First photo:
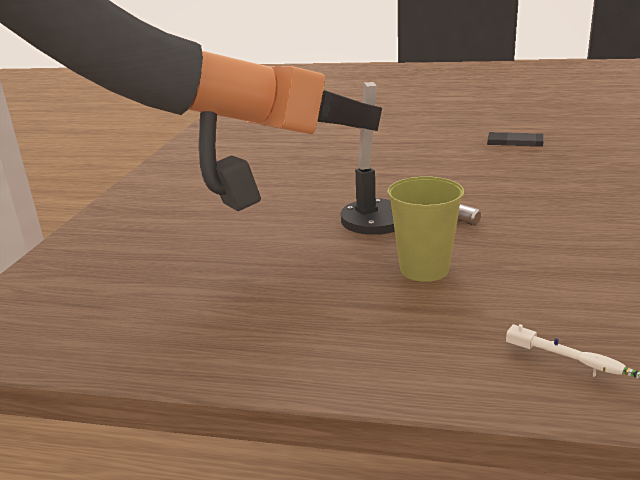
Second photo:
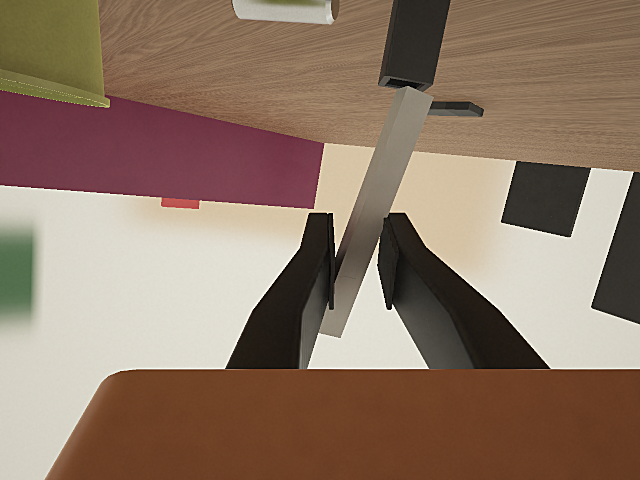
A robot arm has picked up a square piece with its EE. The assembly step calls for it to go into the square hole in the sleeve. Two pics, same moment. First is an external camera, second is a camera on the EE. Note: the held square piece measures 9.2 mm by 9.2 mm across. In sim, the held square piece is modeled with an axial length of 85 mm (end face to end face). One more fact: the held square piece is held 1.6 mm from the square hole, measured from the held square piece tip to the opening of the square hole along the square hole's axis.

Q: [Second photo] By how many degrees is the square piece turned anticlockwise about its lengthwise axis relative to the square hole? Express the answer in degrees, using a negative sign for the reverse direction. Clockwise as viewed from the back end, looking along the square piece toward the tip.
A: -11
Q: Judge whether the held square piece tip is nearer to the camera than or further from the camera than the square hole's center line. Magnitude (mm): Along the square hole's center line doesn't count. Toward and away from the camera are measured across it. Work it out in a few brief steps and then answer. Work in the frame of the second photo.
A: The second photo: tip at (414, 93), square hole at (403, 85)
The first photo: tip at (363, 166), square hole at (365, 169)
Let g be the gap along the axis, d the offset away from the second photo's camera, and s the offset to the right in the second photo
s ≈ 3.8 mm
In the second photo it looks 1.9 mm out along the axis: 0.98 g + 0.22 d = 1.9
In the first photo it looks -1.3 mm across the axis (right is positive): 0.76 d - 0.65 s = -1.3
Solving: g = 1.6 mm, d = 1.5 mm
So: further, 1.5 mm
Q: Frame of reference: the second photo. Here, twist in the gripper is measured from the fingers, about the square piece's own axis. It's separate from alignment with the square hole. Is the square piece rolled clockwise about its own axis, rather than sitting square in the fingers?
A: yes
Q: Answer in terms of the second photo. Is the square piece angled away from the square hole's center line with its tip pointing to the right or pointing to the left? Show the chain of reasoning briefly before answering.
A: Tip at (414, 93)
50 mm back along its center line: (359, 239)
If it were straight, that would be at (383, 246)
The difference has a component of 24.9 px to the left
At about 2.96 px/mm, that's 24.9 / 2.96 = 8.4 mm
Its back end leans asin(8.4 / 50) = 10° that way, so its tip points to the right
So: right
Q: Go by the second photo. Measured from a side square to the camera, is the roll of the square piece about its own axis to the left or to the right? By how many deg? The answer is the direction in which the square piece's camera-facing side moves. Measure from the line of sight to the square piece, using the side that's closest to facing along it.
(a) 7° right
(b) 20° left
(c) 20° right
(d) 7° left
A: c
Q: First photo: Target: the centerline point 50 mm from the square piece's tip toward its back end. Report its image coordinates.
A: (367, 119)
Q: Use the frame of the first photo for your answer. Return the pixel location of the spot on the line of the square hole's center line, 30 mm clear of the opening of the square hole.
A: (364, 140)
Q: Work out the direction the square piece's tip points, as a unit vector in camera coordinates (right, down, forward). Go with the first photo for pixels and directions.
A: [-0.03, 0.83, 0.56]
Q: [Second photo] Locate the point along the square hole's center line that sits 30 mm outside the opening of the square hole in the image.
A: (385, 180)
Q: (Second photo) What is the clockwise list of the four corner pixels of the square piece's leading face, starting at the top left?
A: (396, 89), (407, 85), (433, 97), (421, 99)
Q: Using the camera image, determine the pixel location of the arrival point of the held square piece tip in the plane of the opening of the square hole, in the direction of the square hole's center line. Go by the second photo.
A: (415, 87)
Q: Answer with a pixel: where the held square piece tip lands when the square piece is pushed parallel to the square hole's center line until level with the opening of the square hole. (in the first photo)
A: (363, 168)
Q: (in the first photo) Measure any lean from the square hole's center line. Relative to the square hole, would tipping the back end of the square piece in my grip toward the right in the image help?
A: No
